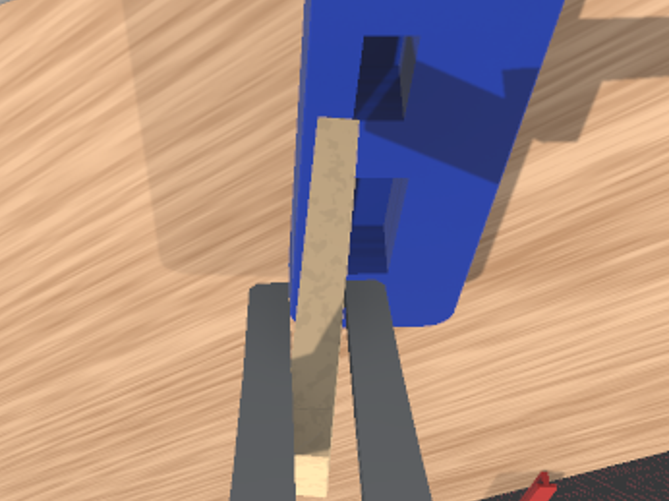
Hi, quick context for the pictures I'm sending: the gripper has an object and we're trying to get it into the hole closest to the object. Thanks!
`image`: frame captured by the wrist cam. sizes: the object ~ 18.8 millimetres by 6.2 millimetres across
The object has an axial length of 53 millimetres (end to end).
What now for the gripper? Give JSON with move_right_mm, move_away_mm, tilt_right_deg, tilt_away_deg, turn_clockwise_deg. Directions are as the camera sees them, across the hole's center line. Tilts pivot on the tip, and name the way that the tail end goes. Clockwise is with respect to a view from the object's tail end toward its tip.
{"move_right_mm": 8.5, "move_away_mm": 1.0, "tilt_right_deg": 8, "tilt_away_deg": -2, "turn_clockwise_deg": 3}
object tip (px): (337, 151)
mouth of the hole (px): (385, 80)
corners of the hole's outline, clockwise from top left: (364, 35), (420, 35), (403, 120), (352, 120)
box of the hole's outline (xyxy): [352, 35, 420, 120]
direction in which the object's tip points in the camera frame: [0.10, -0.90, 0.43]
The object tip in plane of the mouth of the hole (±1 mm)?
no
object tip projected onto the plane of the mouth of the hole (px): (333, 81)
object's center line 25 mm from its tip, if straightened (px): (345, 291)
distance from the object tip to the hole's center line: 9 mm
